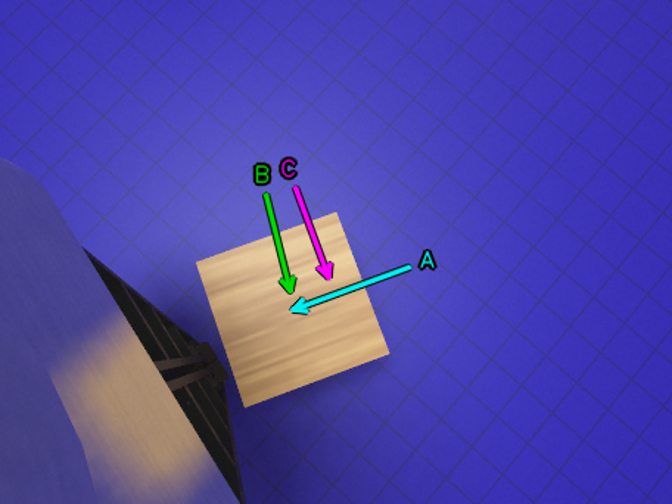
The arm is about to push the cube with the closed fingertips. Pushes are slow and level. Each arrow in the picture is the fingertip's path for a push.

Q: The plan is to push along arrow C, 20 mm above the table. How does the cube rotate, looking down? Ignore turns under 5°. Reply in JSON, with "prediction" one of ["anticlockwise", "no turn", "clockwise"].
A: {"prediction": "clockwise"}
